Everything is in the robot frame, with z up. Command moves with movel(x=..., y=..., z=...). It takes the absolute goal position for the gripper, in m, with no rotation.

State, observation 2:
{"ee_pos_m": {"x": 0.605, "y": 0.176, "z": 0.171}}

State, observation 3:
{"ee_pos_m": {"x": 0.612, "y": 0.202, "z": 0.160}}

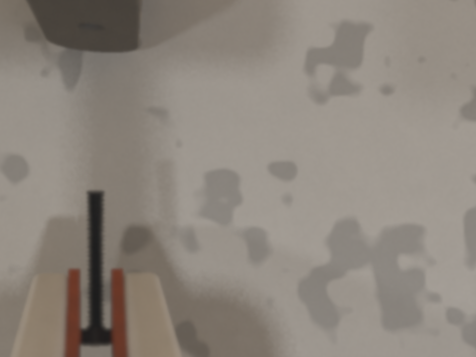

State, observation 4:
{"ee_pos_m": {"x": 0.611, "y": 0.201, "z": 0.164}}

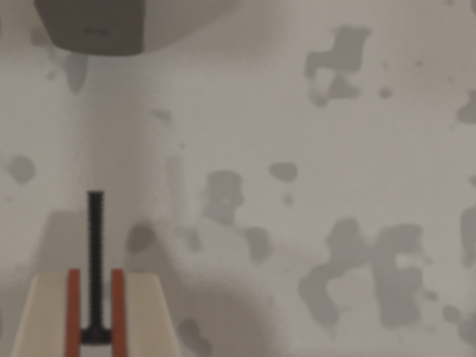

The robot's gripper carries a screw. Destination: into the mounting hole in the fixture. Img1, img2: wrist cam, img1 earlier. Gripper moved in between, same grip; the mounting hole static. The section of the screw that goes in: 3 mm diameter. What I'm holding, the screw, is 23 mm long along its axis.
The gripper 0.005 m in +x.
movel(x=0.616, y=0.201, z=0.164)
